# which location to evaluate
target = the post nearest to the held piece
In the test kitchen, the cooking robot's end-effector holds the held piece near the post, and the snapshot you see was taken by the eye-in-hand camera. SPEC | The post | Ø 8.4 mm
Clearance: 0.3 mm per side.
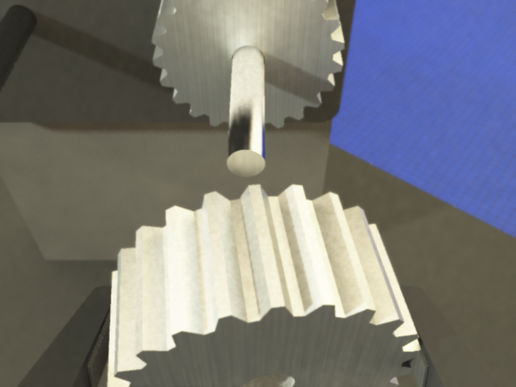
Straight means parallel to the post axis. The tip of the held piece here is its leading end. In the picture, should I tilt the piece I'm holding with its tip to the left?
No
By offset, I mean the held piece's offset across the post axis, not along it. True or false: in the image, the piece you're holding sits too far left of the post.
False
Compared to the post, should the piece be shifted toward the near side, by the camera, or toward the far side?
Toward the near side, 5 mm.
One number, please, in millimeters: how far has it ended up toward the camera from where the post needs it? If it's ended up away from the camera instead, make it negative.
-5 mm
